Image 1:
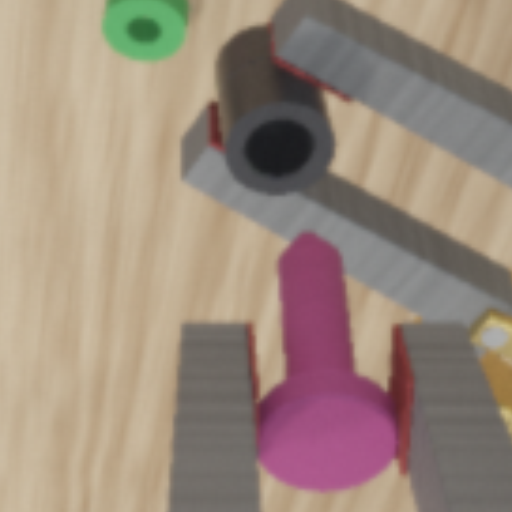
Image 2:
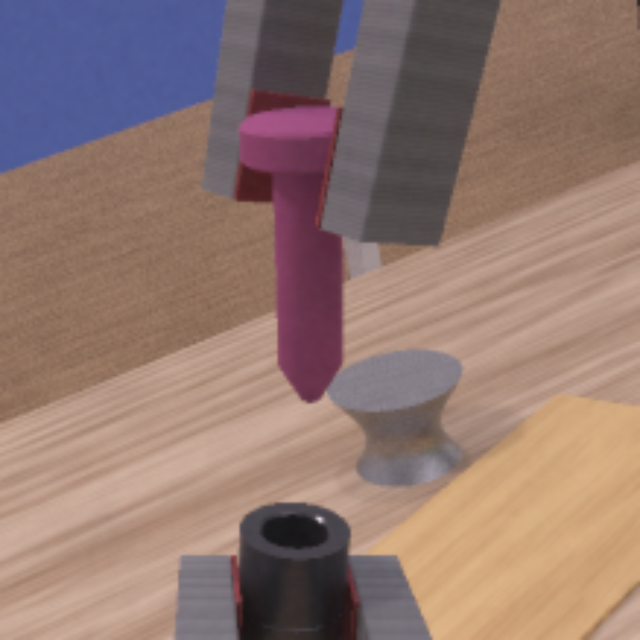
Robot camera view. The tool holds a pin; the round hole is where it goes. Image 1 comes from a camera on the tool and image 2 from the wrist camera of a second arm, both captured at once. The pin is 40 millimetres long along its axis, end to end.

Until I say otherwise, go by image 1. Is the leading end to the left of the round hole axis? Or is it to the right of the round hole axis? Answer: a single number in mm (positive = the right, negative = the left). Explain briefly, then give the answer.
Leading end at (307, 238), round hole at (280, 149)
Gap along the axis ≈ 23.1 mm
Pushed straight in, it lands at (290, 148)
Its miss has a component of 10.4 px to the right
Scale that way ≈ 6.45 px/mm
Offset = 10.4 / 6.45 = 1.6 mm
Answer: +1.6
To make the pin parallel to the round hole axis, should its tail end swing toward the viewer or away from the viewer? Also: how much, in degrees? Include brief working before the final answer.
Leading end at (307, 238)
30 mm back along its center line: (321, 388)
If it were straight, that would be at (334, 380)
The difference has a component of 6.1 px away from the viewer
At about 5.66 px/mm, that's 6.1 / 5.66 = 1.1 mm
Its tail end leans asin(1.1 / 30) = 2° that way, so its leading end points toward the viewer
Answer: 2° toward
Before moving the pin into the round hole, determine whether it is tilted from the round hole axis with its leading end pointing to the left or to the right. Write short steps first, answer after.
Leading end at (307, 238)
30 mm back along its center line: (321, 388)
If it were straight, that would be at (334, 380)
The difference has a component of 13.5 px to the left
At about 7.78 px/mm, that's 13.5 / 7.78 = 1.7 mm
Its tail end leans asin(1.7 / 30) = 3° that way, so its leading end points to the right
Answer: Right
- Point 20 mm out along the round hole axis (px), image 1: (294, 227)
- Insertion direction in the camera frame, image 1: [-0.04, -0.61, 0.79]
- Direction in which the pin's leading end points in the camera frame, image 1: [0.01, -0.65, 0.76]
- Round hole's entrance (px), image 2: (295, 529)
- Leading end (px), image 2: (310, 398)
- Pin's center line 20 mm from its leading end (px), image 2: (308, 267)
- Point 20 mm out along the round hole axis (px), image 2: (301, 414)
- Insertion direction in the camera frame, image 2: [0.00, 0.87, 0.48]
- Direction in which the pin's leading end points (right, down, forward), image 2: [0.07, 0.88, 0.47]
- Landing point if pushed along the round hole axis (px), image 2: (302, 533)
